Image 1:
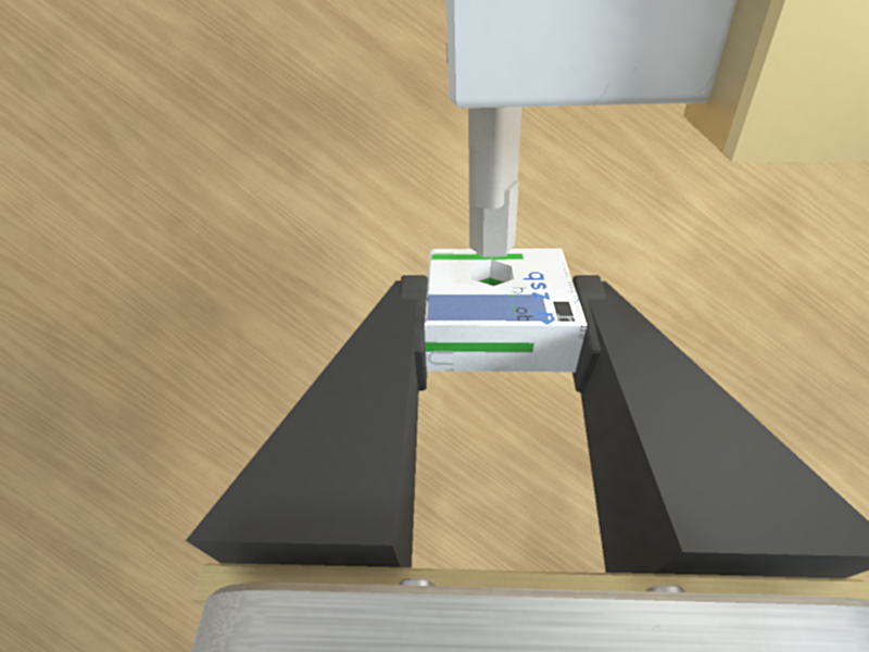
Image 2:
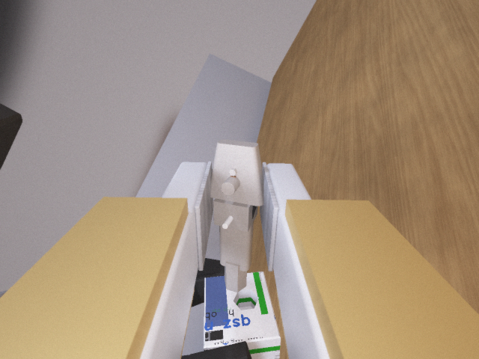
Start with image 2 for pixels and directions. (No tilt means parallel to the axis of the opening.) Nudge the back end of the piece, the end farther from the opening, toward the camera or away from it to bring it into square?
Toward the camera

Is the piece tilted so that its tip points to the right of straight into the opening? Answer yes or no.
no

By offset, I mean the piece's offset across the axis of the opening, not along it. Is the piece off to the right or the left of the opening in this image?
The left

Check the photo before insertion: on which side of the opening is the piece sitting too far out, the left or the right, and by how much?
The left, 4.8 mm

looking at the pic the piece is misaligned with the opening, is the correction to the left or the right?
to the right
